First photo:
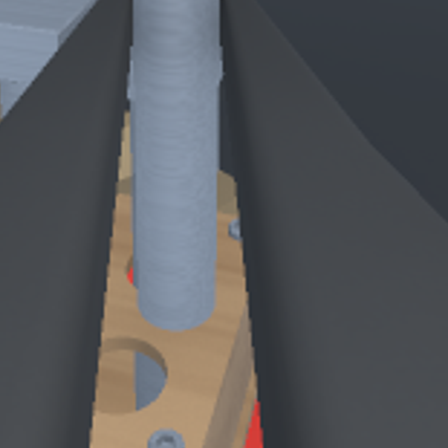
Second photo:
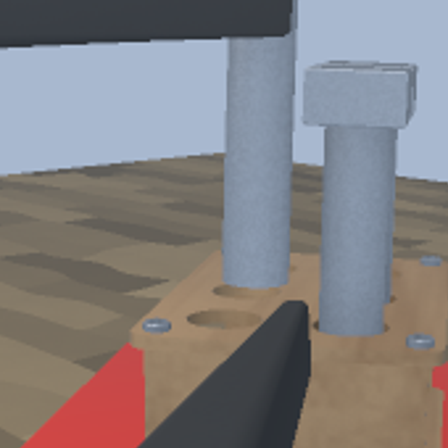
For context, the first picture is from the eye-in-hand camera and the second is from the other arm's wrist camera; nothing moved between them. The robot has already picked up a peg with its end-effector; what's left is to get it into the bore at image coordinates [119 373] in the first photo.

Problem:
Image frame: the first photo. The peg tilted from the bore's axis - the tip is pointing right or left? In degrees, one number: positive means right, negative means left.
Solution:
0.0
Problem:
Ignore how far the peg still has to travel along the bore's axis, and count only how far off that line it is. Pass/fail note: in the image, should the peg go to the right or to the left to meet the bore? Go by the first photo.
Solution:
To the left
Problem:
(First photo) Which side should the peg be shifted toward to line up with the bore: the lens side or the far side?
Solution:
the lens side
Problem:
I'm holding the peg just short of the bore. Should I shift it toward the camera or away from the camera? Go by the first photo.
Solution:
I should shift it toward the camera.
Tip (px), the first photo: (176, 300)
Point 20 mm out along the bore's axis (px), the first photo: (117, 283)
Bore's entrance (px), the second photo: (224, 318)
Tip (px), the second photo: (255, 280)
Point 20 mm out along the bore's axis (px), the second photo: (225, 231)
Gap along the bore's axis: 11 mm
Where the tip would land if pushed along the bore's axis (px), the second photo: (254, 330)
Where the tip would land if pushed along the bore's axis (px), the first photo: (176, 349)
